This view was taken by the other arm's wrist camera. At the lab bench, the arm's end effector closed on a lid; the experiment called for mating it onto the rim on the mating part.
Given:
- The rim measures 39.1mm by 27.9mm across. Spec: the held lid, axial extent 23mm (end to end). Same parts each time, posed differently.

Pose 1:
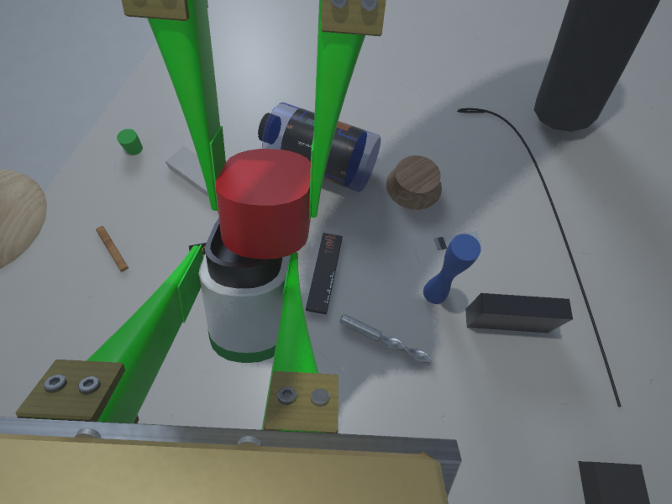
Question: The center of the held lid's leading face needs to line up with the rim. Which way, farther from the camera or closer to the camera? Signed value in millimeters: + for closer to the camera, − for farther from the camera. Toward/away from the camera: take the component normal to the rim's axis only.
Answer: 6.4
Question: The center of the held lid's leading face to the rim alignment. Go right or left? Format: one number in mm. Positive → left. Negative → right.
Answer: 8.6
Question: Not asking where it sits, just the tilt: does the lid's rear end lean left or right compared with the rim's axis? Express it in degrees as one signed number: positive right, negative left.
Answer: 0
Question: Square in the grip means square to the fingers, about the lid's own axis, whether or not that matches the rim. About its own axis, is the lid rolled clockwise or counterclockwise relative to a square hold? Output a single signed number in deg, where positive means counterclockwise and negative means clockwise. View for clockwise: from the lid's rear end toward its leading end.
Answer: 0
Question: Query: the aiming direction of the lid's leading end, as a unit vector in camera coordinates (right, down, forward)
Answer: [-0.07, 0.79, 0.61]

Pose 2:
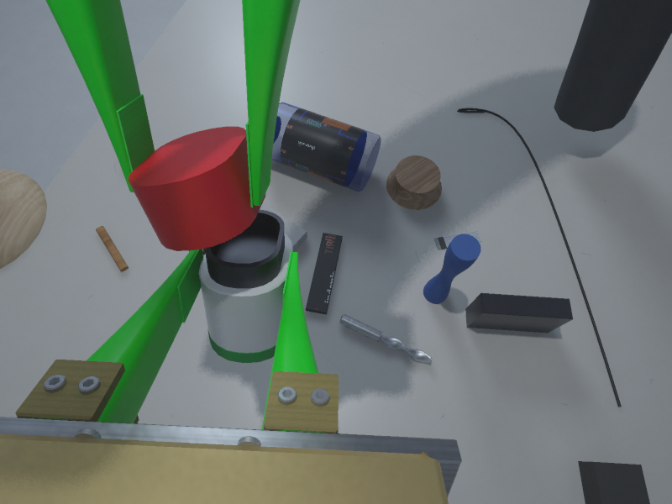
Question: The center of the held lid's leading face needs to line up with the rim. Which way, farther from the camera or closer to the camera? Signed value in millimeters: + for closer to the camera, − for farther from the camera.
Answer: -6.4
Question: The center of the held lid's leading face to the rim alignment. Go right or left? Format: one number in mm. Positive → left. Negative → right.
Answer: -10.2
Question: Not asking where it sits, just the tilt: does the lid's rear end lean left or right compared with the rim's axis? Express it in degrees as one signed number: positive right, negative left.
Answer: -14
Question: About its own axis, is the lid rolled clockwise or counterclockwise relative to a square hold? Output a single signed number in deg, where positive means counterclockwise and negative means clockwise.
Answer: 0
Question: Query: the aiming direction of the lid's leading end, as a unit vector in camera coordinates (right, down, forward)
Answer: [0.19, 0.80, 0.56]

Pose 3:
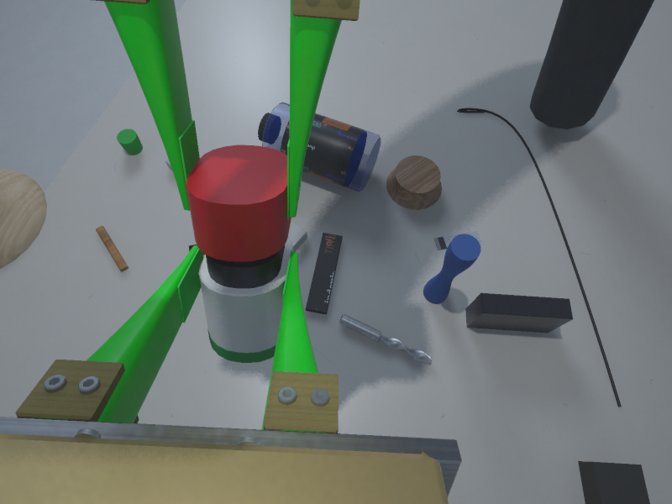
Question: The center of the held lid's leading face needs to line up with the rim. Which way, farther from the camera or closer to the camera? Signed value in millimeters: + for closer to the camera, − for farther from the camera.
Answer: 0.0
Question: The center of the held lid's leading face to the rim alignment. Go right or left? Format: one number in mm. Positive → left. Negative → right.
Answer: 0.0
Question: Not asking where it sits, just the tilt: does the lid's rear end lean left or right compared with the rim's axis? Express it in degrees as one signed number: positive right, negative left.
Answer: 0
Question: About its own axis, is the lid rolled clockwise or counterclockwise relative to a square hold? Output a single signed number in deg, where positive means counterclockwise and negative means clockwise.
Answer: 0
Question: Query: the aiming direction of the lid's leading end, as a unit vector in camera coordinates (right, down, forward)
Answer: [-0.07, 0.79, 0.61]

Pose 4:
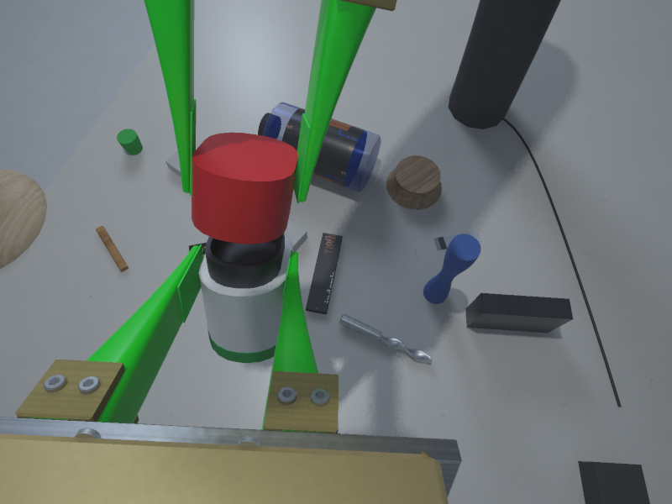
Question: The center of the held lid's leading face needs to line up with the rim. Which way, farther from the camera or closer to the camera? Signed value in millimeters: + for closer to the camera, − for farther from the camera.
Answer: 0.3
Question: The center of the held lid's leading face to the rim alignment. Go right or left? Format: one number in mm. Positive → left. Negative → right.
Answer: -0.3
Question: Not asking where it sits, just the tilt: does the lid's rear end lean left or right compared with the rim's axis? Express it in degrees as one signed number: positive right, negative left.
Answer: 8
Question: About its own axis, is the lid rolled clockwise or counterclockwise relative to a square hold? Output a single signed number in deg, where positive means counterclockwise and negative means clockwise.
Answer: -12
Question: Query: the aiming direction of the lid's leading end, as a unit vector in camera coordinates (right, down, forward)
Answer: [-0.18, 0.83, 0.52]

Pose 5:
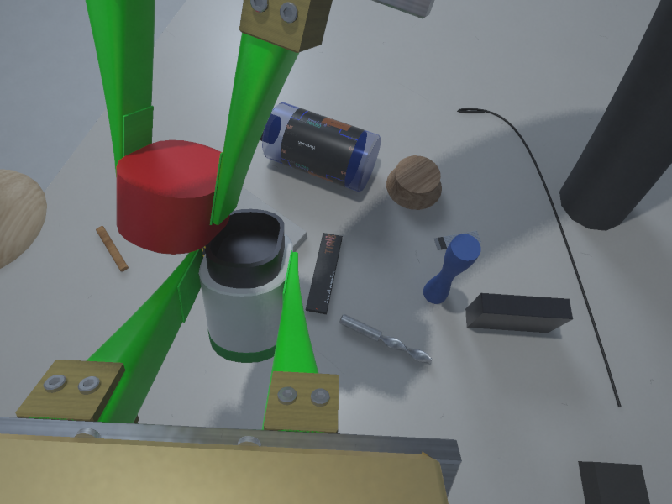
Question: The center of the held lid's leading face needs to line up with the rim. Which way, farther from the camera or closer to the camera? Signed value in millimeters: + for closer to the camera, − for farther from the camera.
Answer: 9.5
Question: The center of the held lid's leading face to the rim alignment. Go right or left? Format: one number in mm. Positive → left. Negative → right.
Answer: -25.0
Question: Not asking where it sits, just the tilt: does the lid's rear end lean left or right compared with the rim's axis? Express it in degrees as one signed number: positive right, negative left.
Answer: 13
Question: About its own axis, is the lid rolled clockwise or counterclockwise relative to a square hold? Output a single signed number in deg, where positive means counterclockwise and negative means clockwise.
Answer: 0
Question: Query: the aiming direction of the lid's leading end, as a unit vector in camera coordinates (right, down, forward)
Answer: [-0.28, 0.79, 0.55]

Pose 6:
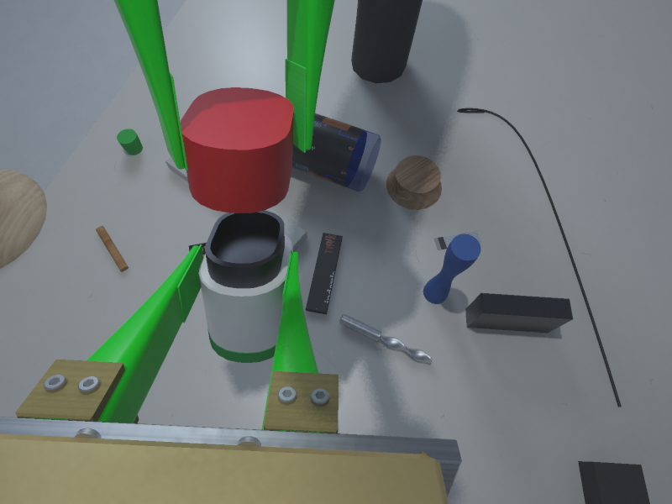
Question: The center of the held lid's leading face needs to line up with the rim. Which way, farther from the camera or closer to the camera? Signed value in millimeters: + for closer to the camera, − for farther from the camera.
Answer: 2.3
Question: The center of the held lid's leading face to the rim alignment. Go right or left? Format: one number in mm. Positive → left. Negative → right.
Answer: 0.5
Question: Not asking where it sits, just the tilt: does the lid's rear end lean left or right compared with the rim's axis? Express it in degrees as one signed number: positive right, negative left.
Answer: 1
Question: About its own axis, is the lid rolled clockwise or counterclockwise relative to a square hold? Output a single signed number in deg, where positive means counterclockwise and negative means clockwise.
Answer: -29
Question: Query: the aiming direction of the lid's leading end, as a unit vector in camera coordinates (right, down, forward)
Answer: [-0.10, 0.74, 0.67]

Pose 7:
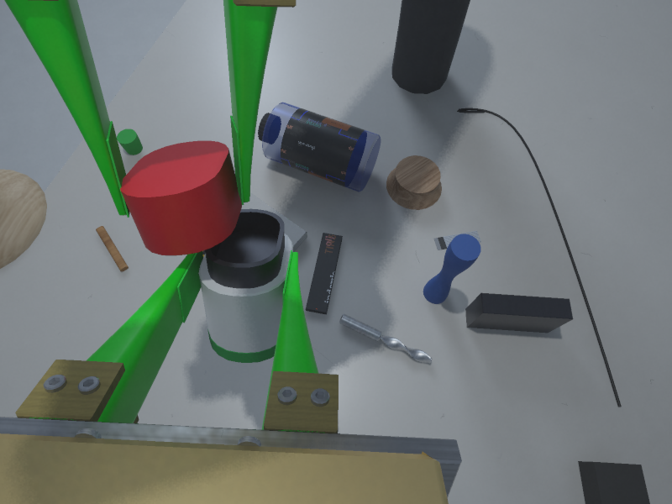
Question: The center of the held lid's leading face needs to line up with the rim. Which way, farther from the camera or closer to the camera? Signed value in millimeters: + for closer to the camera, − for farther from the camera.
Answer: 6.1
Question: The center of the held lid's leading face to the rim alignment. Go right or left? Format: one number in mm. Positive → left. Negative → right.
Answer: -18.2
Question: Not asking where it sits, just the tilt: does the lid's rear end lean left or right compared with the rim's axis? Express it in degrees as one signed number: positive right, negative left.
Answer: -8
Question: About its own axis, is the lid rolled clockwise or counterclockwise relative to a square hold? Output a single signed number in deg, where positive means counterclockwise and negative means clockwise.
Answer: -18
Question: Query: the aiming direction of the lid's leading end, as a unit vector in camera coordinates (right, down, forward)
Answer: [0.09, 0.80, 0.59]

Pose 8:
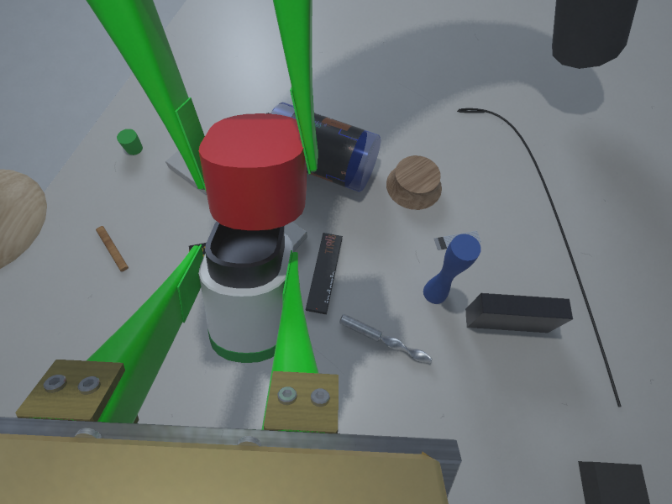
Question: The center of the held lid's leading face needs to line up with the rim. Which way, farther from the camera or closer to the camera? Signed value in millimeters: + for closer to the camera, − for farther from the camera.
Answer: 1.2
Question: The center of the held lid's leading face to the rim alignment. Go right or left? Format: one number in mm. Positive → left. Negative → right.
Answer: 6.1
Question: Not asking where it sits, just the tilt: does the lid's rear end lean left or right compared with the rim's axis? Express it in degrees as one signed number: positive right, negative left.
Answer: -2
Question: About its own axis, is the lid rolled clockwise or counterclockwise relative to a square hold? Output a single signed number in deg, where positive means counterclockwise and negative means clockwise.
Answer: -1
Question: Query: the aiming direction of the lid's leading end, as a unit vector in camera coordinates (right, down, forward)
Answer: [-0.03, 0.79, 0.62]
